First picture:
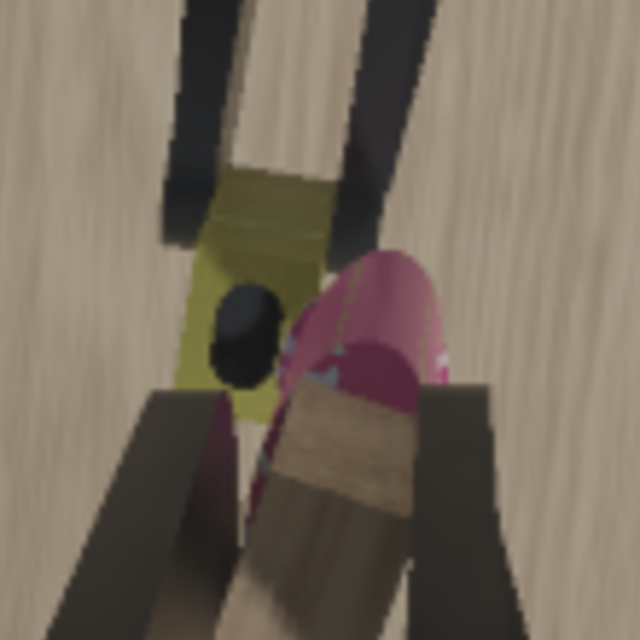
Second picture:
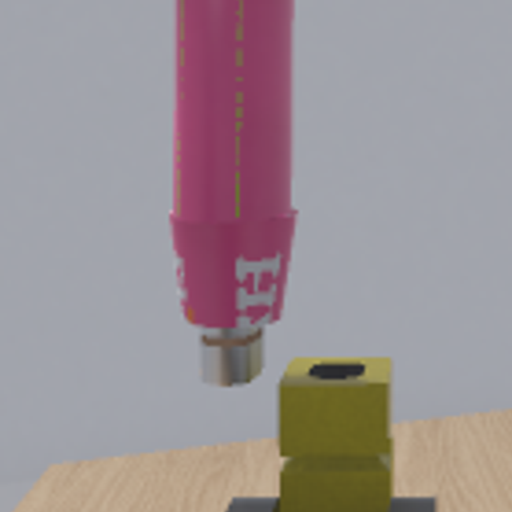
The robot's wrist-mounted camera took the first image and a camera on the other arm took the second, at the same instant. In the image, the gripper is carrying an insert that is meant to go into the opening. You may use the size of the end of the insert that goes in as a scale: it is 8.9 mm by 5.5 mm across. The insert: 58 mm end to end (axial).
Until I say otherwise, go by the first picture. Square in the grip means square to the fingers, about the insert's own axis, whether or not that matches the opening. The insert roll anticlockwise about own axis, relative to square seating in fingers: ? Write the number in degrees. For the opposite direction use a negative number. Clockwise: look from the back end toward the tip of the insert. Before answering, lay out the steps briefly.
Across its tip, its midline runs from (347, 301) to (405, 321)
Square in the fingers, that would run from (346, 311) to (406, 311)
So it's rolled about 20° clockwise
So: -20
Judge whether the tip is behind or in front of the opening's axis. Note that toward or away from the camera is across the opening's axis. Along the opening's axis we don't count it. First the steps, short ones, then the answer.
The first picture: tip at (376, 311), opening at (246, 336)
The second picture: tip at (231, 376), opening at (337, 370)
Let g be the gap along the axis, d the offset away from the first picture's camera, and s the offset to the right in the first picture
s ≈ 10.6 mm
In the first picture it looks -4.9 mm out along the axis: 0.34 g + 0.94 d - 0.07 s = -4.9
In the second picture it looks -0.3 mm out along the axis: 0.98 g + 0.19 d + 0.02 s = -0.3
Solving: g = 0.4 mm, d = -4.6 mm
So: In front
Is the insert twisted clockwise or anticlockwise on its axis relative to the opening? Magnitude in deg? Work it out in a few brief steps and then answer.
Across its tip, its midline runs from (347, 301) to (405, 321)
Matched to the opening, that would run from (346, 306) to (406, 316)
So it's rolled about 9° clockwise
So: 9° clockwise
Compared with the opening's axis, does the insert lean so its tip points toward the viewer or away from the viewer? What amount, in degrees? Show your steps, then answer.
If it were straight, the insert would be seen about 19° from end-on
It's seen about 16° from end-on
Its back end leans 19 - 16 = 3° toward the viewer, so its tip points away from the viewer
So: 3° away
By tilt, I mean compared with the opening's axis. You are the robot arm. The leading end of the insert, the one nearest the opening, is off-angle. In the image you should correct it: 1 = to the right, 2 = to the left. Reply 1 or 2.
2
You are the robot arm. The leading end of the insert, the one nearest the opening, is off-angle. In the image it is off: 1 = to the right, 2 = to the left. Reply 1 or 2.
1
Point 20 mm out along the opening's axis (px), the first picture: (221, 426)
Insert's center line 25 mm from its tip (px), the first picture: (354, 408)
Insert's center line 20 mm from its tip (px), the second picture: (234, 182)
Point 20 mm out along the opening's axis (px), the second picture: (332, 181)
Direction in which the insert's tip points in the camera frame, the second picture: [-0.01, 1.00, -0.02]
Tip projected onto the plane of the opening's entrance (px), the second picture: (231, 379)
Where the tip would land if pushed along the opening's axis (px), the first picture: (376, 310)
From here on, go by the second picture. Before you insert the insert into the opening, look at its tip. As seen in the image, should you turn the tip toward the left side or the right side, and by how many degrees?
The right side, 2 degrees
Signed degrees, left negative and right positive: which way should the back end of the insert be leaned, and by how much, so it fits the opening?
-2°
